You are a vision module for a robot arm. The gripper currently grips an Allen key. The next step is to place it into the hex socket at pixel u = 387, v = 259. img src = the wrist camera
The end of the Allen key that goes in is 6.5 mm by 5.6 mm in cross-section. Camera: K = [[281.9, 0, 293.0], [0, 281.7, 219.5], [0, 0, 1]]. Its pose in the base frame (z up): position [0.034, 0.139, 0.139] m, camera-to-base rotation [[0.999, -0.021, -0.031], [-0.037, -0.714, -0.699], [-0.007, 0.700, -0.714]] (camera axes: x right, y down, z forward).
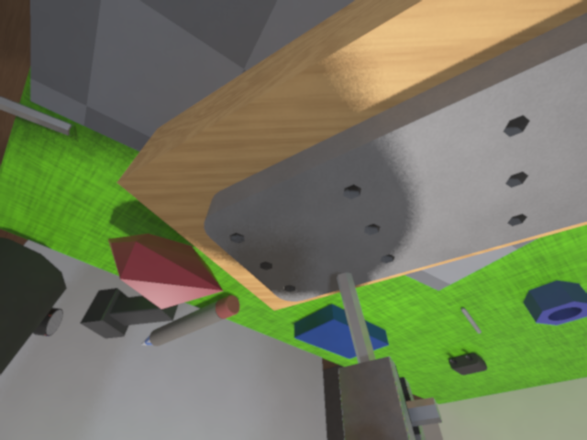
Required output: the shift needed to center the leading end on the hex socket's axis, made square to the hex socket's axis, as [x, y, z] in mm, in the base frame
[21.0, -3.0, 0.0]
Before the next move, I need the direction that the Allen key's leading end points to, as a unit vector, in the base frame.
[-0.16, 0.23, -0.96]
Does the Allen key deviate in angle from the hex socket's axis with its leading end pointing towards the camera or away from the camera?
Towards
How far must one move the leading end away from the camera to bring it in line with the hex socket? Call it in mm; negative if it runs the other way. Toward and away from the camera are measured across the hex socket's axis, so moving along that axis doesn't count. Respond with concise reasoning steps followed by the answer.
Leading end at (343,274), hex socket at (387,259)
Gap along the axis ≈ 10.0 mm
Pushed straight in, it lands at (340,255)
Its miss has a component of 11.4 px towards the camera
Scale that way ≈ 1.37 px/mm
Offset = 11.4 / 1.37 = 8.3 mm
Answer: 8.3
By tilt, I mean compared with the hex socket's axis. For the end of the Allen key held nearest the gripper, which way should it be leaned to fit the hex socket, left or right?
left
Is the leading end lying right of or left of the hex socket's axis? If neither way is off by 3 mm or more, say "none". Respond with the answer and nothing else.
Left
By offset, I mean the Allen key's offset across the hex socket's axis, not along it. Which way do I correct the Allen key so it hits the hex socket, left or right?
right
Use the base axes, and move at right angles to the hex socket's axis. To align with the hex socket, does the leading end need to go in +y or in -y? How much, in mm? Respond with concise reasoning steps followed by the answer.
Move right ≈ 19.5 mm, along [0.97, 0.26, 0.00]
Move away from the camera ≈ 8.3 mm, along [0.26, -0.97, 0.00]
y: 19.5 × 0.26 + 8.3 × -0.97 = -3.0 mm
Answer: -y, 3.0 mm
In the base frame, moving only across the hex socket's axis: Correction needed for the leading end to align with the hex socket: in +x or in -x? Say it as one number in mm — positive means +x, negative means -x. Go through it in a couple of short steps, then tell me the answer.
Move right ≈ 19.5 mm, along [0.97, 0.26, 0.00]
Move away from the camera ≈ 8.3 mm, along [0.26, -0.97, 0.00]
x: 19.5 × 0.97 + 8.3 × 0.26 = 21.1 mm
Answer: 21.1
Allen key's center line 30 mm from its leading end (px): (364,352)
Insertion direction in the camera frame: [0.01, -0.70, 0.71]
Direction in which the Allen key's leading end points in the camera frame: [-0.16, -0.83, 0.53]
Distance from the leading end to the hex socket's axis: 21.2 mm
